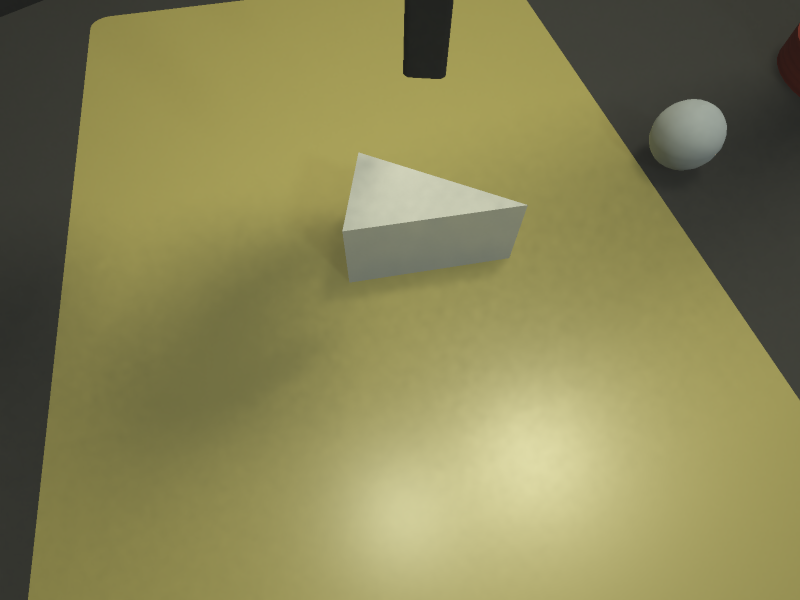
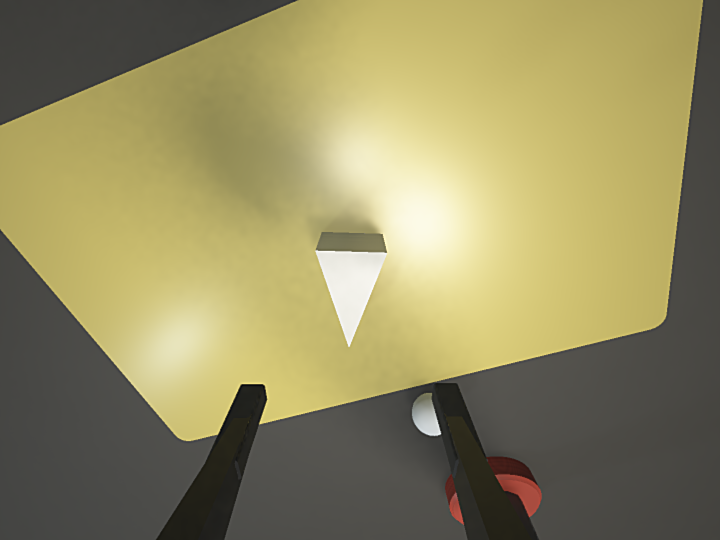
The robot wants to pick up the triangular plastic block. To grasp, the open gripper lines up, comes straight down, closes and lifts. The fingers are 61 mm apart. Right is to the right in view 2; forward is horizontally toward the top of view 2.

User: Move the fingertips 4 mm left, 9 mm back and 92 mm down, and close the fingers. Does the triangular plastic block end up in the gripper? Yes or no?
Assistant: Yes
